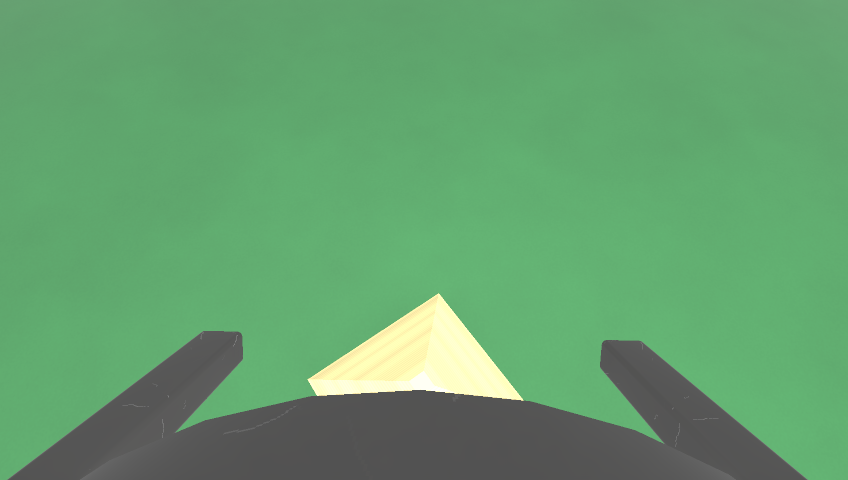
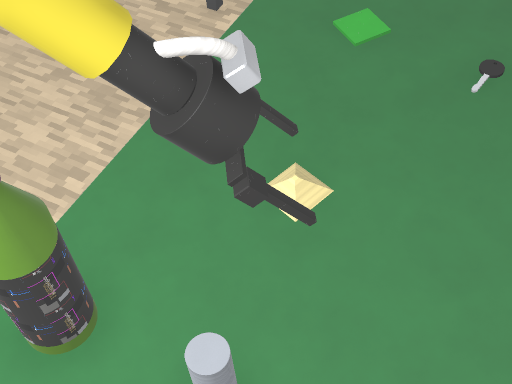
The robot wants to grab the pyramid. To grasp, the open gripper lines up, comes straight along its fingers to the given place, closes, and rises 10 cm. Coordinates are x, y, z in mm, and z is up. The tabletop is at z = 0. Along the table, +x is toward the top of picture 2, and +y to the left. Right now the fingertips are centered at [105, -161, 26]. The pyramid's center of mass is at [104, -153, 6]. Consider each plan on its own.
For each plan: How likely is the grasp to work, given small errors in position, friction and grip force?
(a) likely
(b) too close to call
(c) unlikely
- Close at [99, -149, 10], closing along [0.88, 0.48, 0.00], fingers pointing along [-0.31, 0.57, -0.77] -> c
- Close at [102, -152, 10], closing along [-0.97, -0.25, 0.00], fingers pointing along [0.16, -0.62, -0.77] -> c
